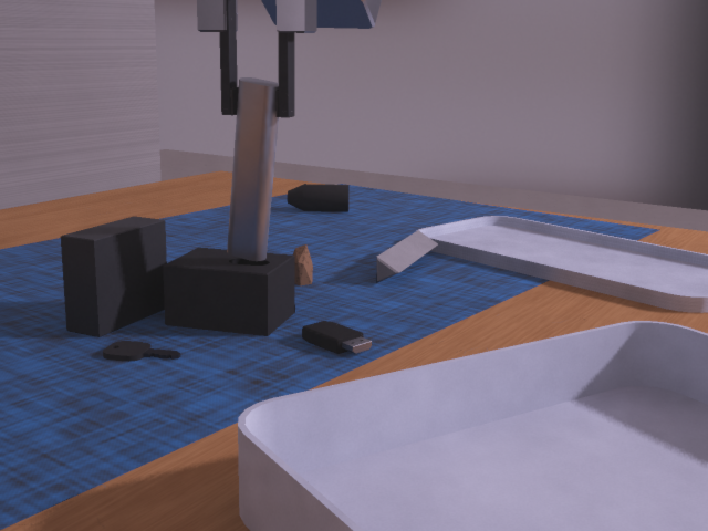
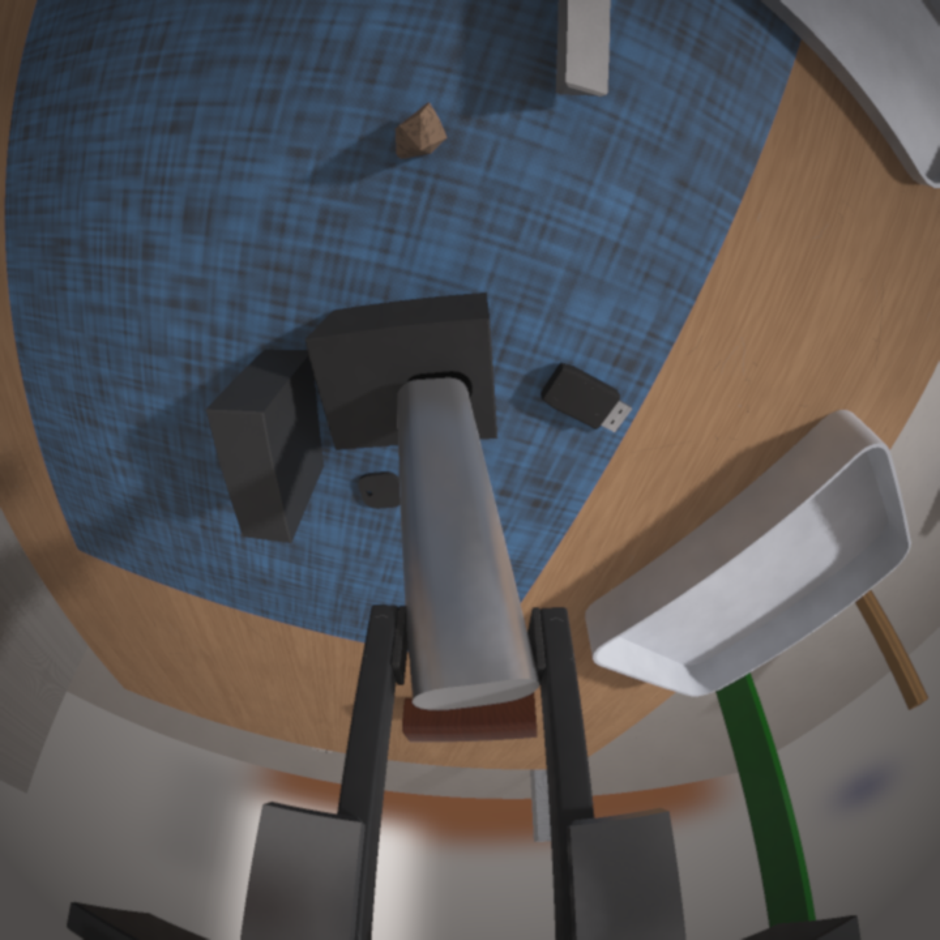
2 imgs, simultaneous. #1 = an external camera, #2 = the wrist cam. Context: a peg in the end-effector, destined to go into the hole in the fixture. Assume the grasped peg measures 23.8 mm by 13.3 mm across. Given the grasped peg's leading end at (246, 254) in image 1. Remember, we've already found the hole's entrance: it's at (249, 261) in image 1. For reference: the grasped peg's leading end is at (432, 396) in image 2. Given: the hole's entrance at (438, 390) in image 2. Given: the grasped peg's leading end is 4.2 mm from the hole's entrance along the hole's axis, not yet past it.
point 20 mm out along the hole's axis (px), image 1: (248, 227)
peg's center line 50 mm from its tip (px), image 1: (253, 171)
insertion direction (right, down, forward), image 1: [-0.02, 0.97, 0.25]
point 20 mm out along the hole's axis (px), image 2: (433, 419)
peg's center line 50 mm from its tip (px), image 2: (447, 503)
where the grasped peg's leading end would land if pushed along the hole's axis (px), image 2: (433, 390)
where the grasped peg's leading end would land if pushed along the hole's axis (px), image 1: (246, 261)
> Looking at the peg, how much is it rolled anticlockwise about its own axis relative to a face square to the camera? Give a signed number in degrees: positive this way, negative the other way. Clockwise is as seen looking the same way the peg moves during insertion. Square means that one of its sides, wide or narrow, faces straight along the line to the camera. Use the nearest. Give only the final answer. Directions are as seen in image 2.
-4.5
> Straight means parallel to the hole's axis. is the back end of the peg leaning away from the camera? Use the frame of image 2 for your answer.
yes
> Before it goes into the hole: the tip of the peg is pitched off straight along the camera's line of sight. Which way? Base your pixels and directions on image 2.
Toward the lens
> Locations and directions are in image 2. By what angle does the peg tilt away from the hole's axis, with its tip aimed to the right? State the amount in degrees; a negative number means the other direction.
-9.2
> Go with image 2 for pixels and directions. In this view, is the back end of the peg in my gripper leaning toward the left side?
No
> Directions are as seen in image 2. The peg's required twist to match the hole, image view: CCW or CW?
CCW
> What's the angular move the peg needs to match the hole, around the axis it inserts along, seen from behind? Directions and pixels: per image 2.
5.5 degrees counterclockwise
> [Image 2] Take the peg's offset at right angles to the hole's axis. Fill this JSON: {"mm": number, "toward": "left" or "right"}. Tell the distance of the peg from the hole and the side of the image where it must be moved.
{"mm": 1.5, "toward": "right"}
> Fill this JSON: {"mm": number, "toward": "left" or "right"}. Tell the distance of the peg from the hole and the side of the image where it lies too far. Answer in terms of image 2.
{"mm": 1.5, "toward": "left"}
